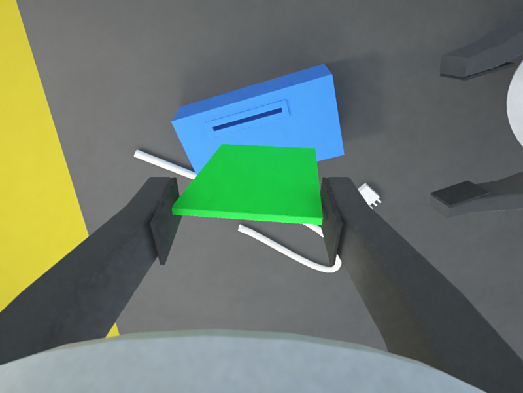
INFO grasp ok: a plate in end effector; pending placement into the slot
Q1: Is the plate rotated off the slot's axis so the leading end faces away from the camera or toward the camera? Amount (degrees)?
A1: away, 8°
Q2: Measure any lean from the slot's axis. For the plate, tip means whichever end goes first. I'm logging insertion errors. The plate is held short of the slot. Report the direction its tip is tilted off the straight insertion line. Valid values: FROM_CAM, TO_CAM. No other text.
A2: FROM_CAM
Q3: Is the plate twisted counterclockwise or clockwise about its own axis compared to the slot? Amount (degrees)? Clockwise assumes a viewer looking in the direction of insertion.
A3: clockwise, 16°
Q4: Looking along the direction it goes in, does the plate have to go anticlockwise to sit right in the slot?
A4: Yes
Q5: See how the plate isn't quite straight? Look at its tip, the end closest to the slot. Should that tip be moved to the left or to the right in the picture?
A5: Left
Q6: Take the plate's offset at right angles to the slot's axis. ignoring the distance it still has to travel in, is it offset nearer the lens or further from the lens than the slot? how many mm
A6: nearer the lens, 7.3 mm
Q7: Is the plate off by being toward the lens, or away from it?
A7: Toward the lens, 7.3 mm.
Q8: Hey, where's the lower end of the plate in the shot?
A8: x=267, y=148
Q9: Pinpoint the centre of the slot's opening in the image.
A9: x=246, y=119
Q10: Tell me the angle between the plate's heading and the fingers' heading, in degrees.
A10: 10°
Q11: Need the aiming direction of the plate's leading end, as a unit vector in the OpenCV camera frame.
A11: [0.12, -0.45, 0.89]
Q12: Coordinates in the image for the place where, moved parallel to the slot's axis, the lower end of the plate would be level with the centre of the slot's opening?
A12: x=266, y=110
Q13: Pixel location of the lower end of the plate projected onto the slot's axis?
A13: x=243, y=159
